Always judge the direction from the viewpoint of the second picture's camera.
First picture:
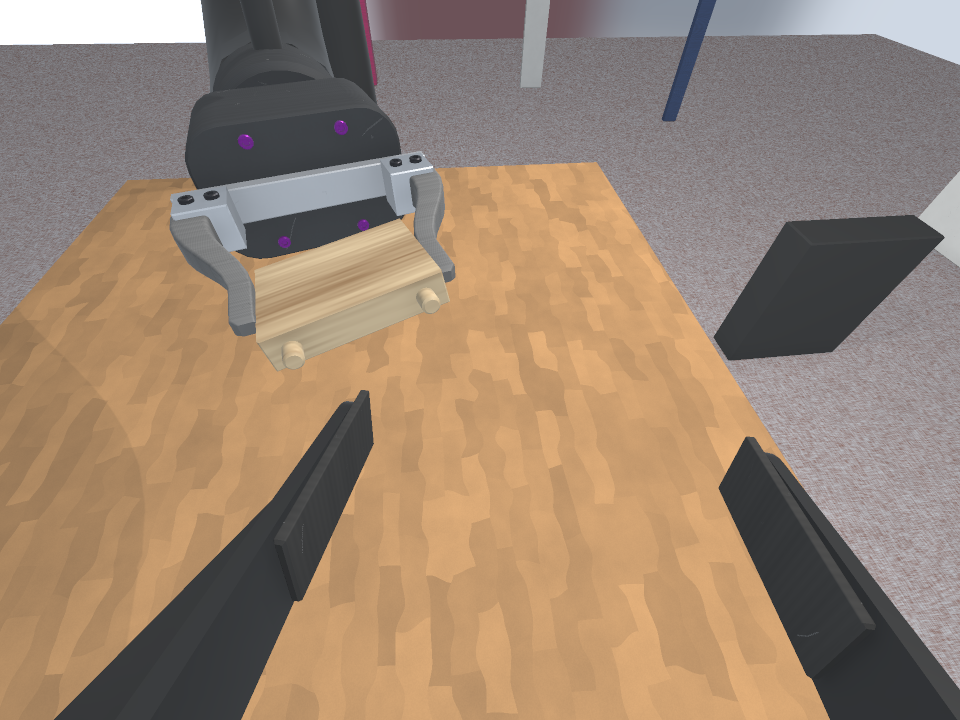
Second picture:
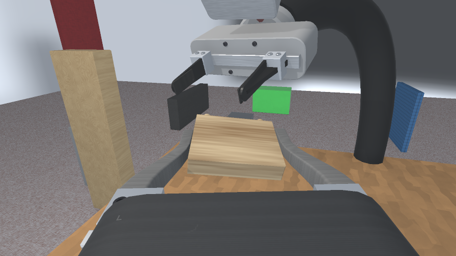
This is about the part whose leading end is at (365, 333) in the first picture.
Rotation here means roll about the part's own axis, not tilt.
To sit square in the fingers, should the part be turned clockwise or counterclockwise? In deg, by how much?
Counterclockwise, 7.4°
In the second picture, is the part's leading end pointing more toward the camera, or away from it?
Away
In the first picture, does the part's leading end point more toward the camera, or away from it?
Toward
